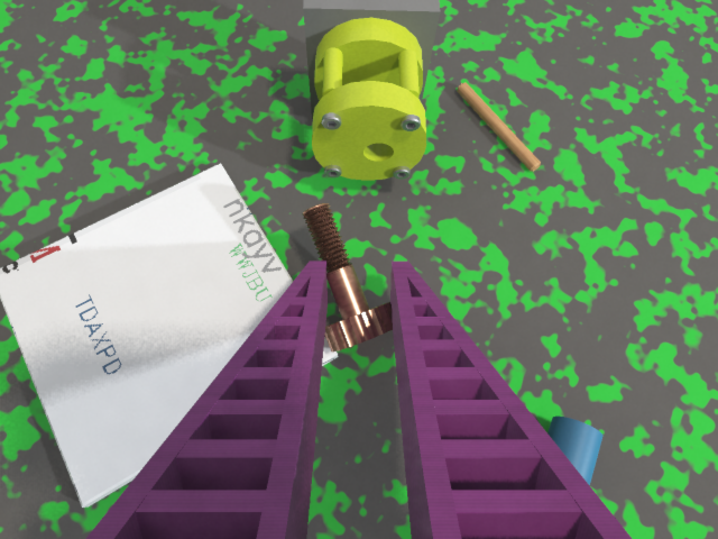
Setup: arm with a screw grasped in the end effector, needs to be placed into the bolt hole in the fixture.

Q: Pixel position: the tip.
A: [315, 208]
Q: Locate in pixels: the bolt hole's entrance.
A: [378, 152]
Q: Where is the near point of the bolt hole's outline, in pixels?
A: [379, 143]
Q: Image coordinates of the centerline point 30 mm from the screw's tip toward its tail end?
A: [355, 313]
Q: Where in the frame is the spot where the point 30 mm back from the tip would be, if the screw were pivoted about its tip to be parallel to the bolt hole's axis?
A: [311, 315]
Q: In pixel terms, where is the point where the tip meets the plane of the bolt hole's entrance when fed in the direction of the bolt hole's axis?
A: [317, 156]
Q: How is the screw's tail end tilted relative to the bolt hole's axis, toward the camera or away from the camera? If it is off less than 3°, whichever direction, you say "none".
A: away
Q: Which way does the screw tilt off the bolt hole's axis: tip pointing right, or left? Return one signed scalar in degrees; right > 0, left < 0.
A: -22
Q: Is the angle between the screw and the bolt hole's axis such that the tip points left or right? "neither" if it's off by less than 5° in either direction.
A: left
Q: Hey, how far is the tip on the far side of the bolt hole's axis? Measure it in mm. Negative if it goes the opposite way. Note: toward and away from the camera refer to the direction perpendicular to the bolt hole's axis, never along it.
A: +2
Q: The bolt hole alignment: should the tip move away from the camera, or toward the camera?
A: toward
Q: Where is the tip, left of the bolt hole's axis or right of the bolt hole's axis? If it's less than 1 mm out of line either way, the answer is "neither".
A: left
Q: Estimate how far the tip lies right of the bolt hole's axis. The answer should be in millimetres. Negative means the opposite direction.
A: -17
